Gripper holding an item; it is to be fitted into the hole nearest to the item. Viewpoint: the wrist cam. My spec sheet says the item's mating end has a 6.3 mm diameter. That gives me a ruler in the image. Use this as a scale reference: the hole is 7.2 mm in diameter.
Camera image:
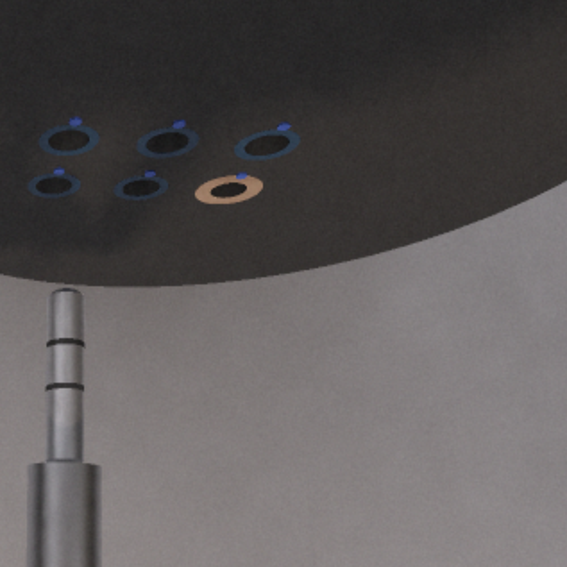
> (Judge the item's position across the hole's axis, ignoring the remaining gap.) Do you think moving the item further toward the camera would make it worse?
No
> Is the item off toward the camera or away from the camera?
away from the camera
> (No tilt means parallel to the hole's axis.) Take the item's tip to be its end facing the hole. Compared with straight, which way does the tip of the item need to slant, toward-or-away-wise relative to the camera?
Toward the camera
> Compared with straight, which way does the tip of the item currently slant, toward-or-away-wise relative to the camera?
Away from the camera
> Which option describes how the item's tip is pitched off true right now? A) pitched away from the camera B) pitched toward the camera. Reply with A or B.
A
